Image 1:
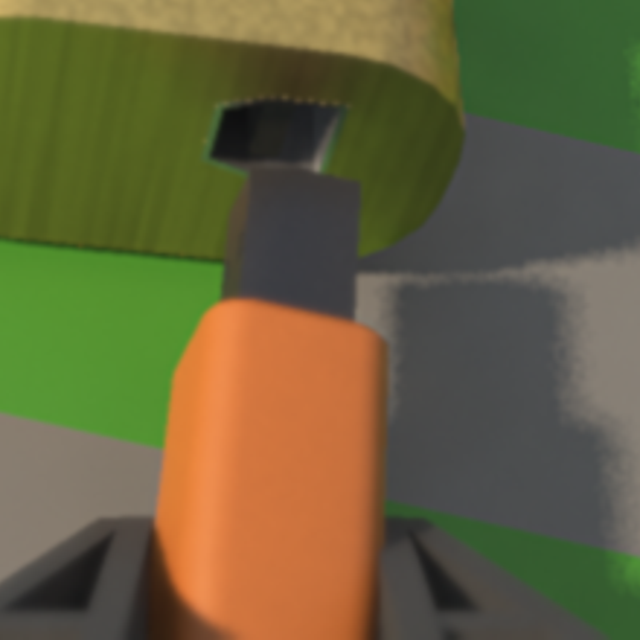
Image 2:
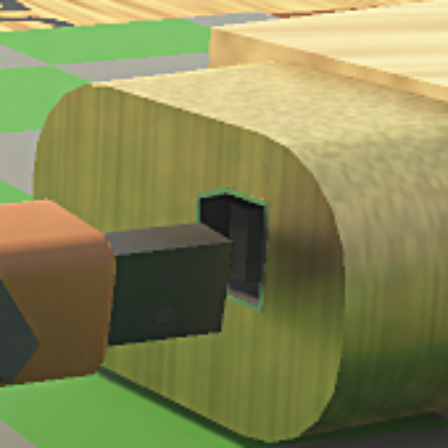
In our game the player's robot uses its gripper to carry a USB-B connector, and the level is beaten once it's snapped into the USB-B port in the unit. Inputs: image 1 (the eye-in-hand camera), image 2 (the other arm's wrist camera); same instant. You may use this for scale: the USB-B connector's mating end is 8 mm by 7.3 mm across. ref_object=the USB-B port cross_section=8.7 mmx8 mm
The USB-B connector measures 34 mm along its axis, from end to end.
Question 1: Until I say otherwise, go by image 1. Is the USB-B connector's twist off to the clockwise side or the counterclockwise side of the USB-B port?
clockwise
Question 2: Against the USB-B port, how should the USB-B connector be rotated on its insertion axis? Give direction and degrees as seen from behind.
Anticlockwise 6°
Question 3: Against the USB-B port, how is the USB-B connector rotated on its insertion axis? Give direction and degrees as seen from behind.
Clockwise 6°
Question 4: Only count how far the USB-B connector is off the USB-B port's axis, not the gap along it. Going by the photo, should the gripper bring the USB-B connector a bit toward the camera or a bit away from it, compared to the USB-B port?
A bit toward the camera, 1.6 mm.
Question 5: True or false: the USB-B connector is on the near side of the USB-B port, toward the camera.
False
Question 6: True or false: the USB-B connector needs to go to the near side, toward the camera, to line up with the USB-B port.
True
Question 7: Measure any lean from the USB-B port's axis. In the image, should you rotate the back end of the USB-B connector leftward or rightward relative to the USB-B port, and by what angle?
Rightward, 4°
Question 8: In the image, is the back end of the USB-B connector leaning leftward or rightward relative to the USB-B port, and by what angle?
Leftward, 4°
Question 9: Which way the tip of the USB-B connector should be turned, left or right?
It should be turned to the left.
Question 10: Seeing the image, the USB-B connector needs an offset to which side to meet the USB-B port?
The left
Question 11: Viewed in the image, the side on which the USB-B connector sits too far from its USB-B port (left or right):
Right
